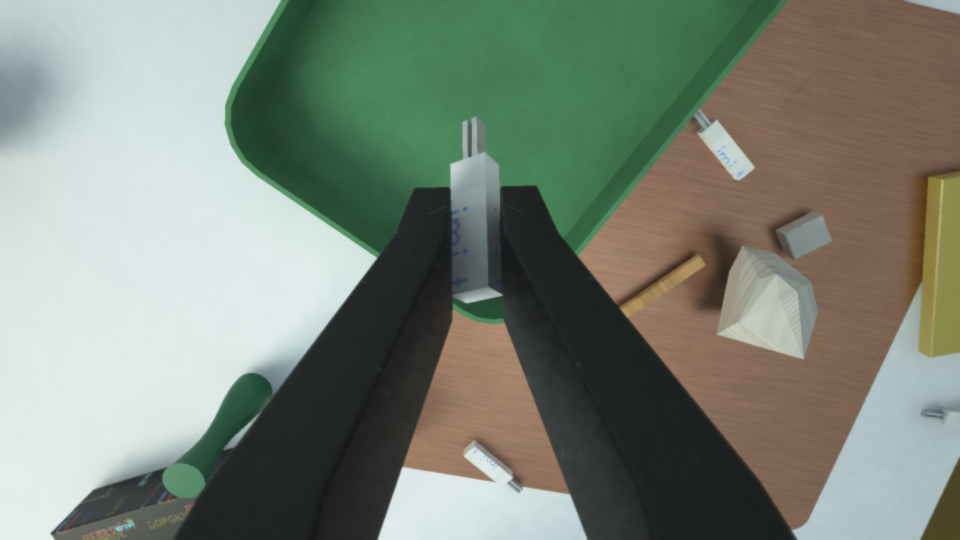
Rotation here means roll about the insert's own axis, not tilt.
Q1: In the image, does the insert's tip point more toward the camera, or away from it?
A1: Away
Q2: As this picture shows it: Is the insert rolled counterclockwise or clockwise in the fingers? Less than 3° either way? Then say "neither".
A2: Counterclockwise
